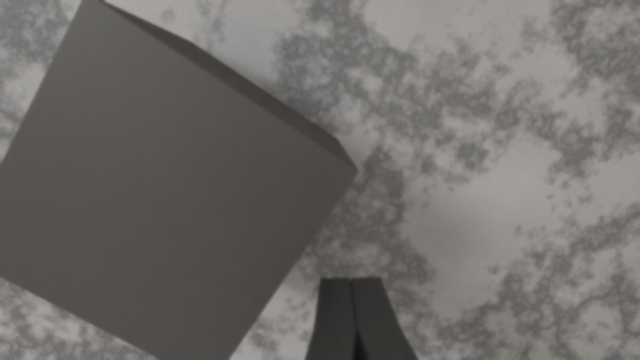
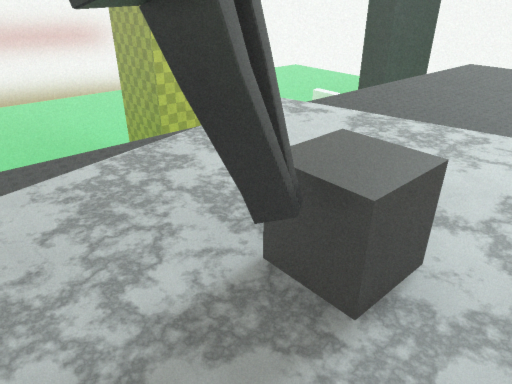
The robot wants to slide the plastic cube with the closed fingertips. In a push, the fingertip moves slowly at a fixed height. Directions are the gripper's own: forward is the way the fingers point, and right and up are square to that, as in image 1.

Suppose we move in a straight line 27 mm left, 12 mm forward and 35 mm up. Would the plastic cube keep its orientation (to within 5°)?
No

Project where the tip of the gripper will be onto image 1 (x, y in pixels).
(241, 167)
